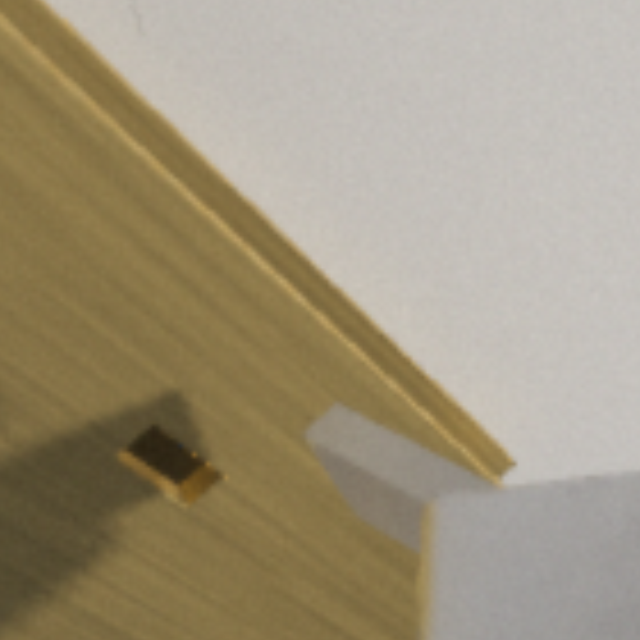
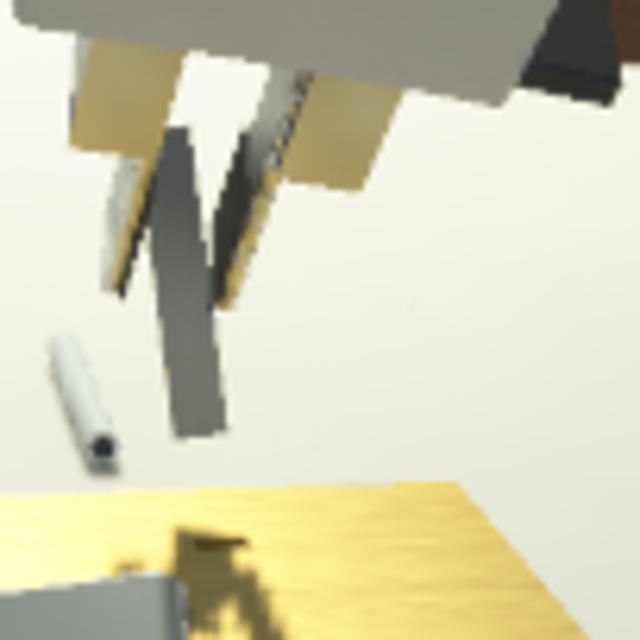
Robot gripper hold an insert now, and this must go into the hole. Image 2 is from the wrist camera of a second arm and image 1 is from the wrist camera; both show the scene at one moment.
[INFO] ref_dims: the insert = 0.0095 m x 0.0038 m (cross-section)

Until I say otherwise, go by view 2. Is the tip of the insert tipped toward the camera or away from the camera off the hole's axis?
toward
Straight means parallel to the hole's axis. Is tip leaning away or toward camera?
toward
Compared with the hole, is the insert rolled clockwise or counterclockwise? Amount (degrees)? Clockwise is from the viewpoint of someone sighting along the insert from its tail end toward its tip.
clockwise, 14 deg
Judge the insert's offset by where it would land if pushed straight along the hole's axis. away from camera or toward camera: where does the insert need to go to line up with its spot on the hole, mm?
toward camera, 12 mm
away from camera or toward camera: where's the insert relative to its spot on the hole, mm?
away from camera, 12 mm
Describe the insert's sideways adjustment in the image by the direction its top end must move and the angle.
Right, 16°
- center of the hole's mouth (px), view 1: [171, 468]
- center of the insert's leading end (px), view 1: [347, 460]
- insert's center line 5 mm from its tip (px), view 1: [382, 480]
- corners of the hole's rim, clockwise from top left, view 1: [116, 458], [153, 426], [224, 478], [189, 508]
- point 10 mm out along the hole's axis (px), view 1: [214, 546]
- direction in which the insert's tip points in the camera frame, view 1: [-0.65, -0.36, 0.67]
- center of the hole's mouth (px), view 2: [221, 542]
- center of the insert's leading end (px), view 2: [200, 435]
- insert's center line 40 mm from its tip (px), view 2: [171, 204]
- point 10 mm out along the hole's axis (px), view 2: [230, 491]
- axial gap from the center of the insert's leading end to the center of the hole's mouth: 13 mm
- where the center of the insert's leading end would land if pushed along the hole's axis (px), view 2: [189, 502]
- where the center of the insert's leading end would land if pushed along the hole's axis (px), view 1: [282, 359]
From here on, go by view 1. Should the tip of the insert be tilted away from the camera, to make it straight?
No
